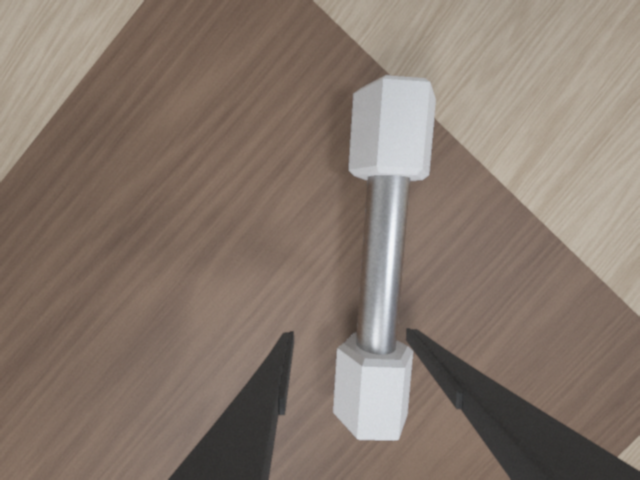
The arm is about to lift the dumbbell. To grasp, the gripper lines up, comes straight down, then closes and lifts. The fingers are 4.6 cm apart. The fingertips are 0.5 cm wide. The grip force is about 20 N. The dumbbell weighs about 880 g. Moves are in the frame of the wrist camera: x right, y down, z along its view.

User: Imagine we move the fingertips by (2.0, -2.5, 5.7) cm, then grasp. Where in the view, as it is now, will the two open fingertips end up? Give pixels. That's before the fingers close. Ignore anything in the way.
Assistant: (336, 264) and (410, 263)

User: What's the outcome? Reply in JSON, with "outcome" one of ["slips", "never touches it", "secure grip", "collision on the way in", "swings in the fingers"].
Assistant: {"outcome": "secure grip"}

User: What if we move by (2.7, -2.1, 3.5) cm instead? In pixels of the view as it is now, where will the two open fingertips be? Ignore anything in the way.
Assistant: (350, 275) and (436, 273)

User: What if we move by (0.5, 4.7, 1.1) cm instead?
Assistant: (307, 432) and (408, 429)
